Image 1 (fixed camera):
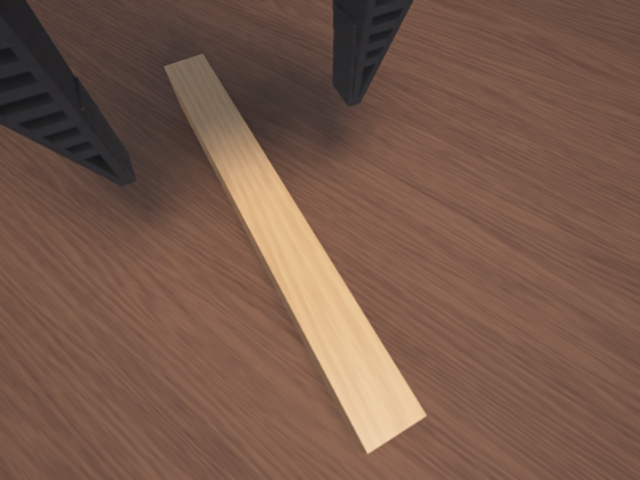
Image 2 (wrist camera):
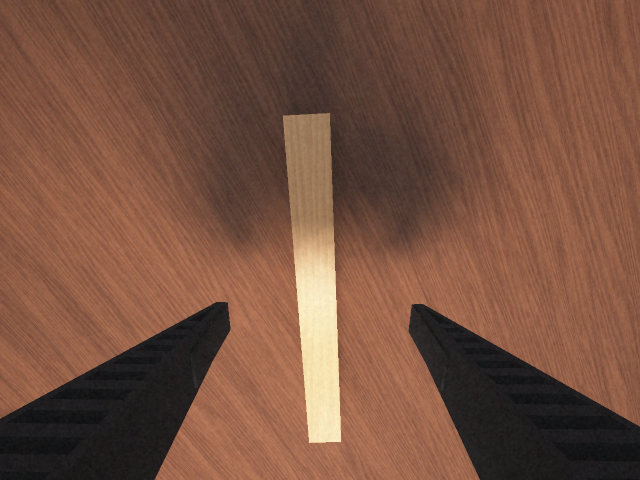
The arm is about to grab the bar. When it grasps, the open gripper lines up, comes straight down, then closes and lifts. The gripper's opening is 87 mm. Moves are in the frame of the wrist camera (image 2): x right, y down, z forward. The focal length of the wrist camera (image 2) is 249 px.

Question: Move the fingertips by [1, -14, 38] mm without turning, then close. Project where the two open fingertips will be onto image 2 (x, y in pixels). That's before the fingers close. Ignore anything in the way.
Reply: [252, 276] and [389, 277]

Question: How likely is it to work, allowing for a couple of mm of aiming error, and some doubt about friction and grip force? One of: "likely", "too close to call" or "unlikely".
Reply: likely
